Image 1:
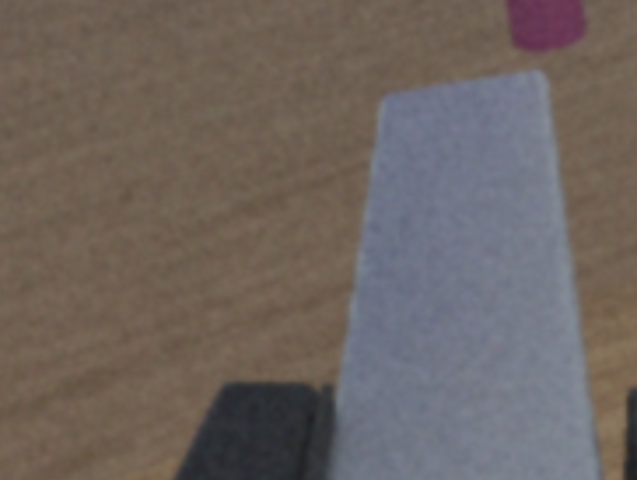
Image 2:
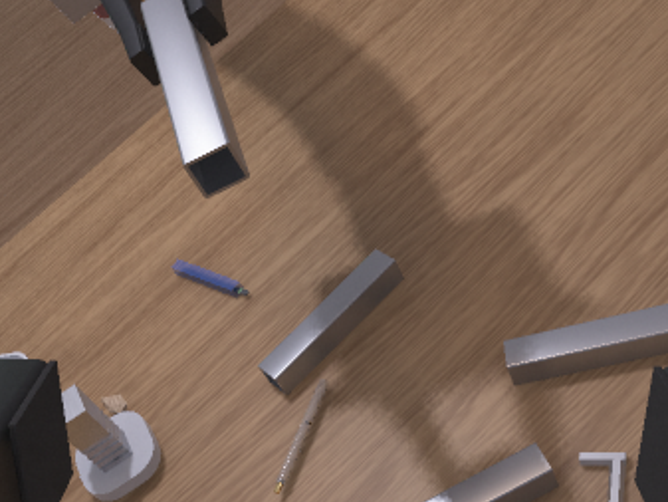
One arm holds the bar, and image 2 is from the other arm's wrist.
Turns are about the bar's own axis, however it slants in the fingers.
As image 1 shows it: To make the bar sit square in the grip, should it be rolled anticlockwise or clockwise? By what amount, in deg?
10 deg clockwise
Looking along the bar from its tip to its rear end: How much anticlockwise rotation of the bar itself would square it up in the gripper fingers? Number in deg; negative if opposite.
10
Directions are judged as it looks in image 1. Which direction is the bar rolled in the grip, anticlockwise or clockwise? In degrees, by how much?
10 deg anticlockwise
